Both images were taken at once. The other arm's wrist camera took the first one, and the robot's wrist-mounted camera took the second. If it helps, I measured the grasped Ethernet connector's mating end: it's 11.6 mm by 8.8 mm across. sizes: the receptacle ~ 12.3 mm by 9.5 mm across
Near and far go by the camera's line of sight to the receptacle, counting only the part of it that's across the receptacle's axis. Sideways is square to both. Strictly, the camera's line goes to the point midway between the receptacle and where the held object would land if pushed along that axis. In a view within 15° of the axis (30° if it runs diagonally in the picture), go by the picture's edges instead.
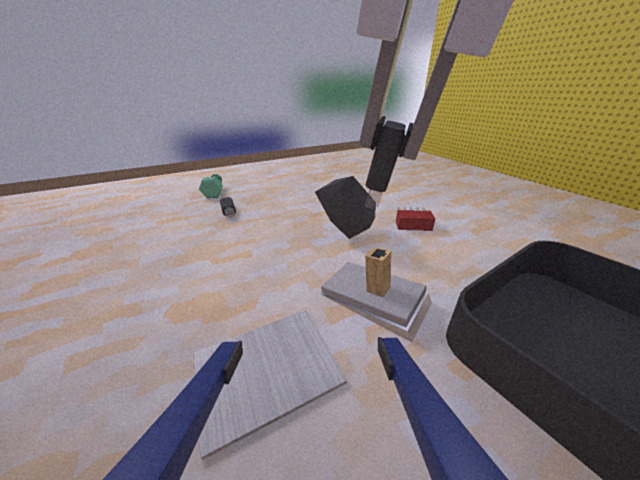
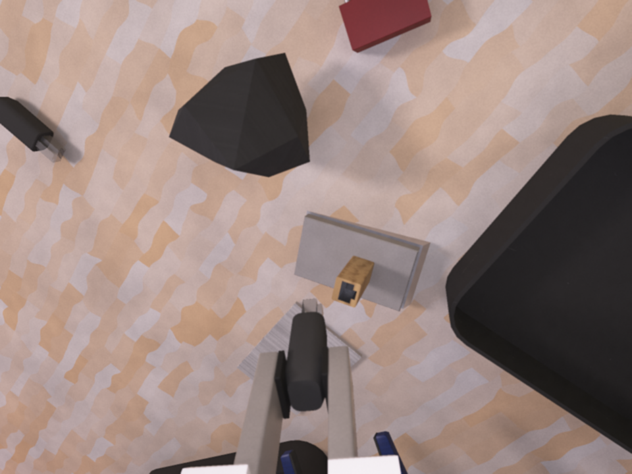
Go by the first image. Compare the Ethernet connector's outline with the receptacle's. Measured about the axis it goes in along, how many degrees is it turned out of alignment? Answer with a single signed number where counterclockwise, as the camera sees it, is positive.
+18 degrees
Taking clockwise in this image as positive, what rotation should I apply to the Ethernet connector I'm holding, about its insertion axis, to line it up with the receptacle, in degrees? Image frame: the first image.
+18°
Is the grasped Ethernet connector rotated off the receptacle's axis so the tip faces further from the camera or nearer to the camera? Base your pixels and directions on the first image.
Further
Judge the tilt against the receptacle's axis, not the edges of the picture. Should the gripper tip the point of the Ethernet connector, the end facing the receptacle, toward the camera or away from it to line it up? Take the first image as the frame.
Toward the camera
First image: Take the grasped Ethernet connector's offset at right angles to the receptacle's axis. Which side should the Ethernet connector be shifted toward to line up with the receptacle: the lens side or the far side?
the lens side
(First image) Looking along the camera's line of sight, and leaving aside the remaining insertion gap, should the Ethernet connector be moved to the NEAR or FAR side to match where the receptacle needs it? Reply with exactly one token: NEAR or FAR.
NEAR
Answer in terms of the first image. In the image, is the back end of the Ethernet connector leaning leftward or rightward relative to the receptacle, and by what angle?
Rightward, 16°
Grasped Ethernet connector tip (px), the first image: (370, 203)
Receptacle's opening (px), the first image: (378, 253)
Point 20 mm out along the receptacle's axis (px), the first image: (378, 229)
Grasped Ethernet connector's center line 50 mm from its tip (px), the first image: (393, 131)
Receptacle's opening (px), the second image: (345, 292)
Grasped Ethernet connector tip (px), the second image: (311, 308)
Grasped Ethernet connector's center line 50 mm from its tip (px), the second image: (305, 388)
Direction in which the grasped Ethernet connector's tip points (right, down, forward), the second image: [0.03, -0.42, 0.91]
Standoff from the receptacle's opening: 35.8 mm
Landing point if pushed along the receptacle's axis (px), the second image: (334, 278)
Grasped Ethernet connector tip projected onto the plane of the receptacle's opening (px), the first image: (371, 247)
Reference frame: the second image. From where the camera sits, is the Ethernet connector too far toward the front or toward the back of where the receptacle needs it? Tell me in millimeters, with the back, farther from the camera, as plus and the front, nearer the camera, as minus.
-2.8 mm
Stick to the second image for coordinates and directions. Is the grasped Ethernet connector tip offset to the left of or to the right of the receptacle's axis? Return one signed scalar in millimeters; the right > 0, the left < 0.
-9.6
